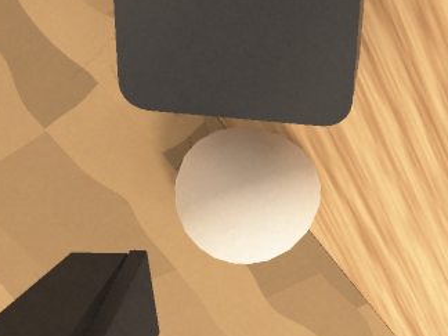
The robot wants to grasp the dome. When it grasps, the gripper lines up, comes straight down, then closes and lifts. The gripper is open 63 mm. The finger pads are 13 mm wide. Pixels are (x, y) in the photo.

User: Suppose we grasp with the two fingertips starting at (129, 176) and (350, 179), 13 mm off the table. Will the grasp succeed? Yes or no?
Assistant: No
